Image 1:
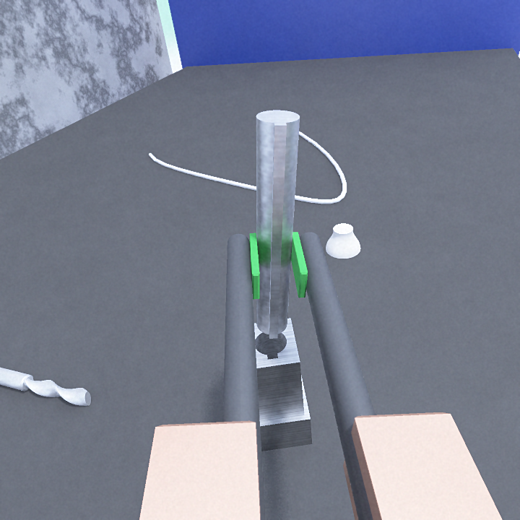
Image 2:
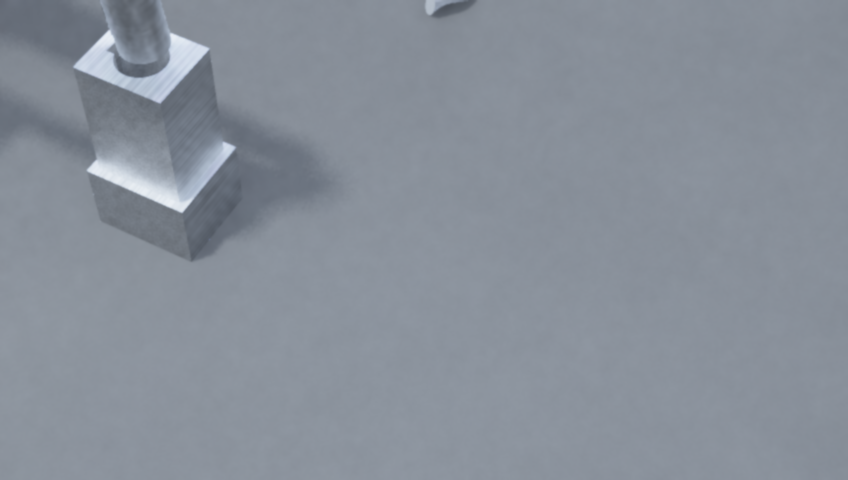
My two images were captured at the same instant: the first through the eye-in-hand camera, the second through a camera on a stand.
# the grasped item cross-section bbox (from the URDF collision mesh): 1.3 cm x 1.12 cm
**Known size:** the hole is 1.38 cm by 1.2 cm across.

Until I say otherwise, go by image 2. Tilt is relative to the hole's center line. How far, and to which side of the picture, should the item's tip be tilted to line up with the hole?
5° to the left
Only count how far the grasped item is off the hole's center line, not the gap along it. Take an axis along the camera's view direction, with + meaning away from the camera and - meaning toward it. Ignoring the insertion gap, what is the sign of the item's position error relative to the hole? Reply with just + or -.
-
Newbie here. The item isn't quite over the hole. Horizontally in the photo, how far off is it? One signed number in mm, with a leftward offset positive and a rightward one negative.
-1 mm
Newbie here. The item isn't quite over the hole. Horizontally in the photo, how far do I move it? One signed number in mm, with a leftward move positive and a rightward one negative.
+1 mm
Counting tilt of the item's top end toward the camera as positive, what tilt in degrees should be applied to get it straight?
-5°
